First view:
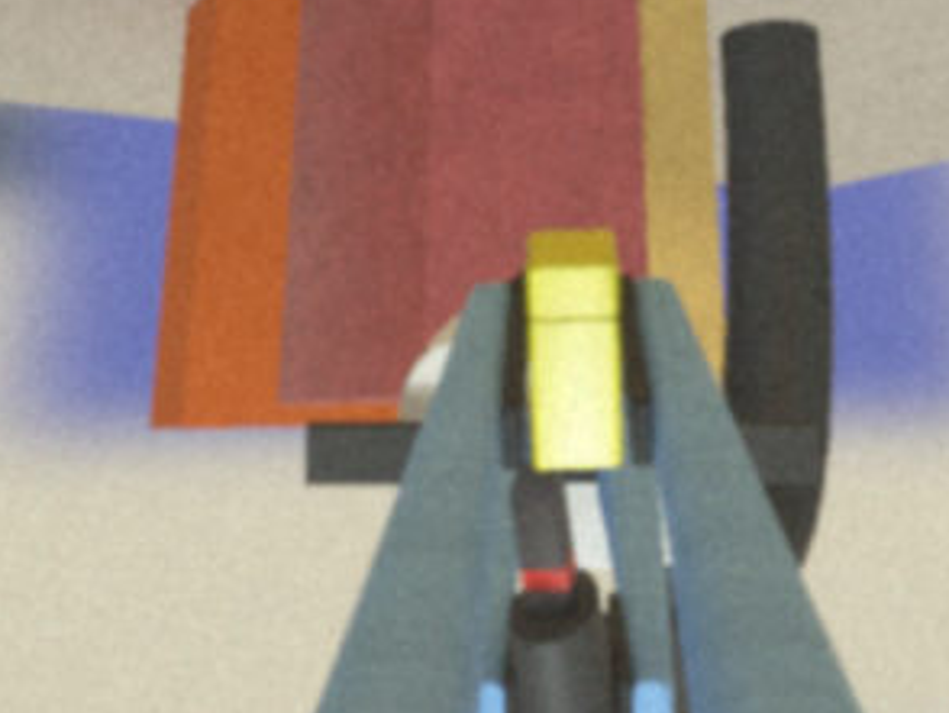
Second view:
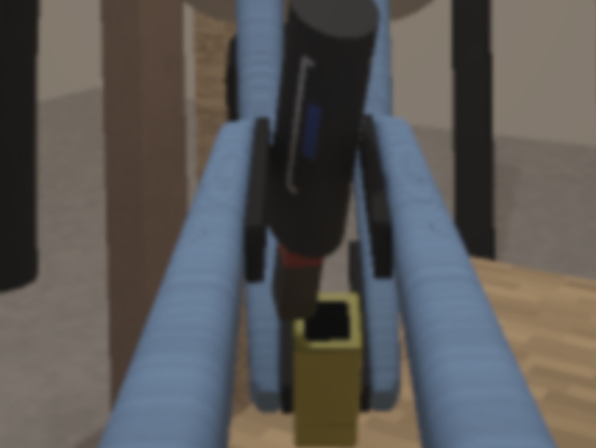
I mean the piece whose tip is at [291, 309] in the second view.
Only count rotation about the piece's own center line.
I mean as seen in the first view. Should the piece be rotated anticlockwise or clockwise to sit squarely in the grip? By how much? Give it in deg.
Anticlockwise, 12°
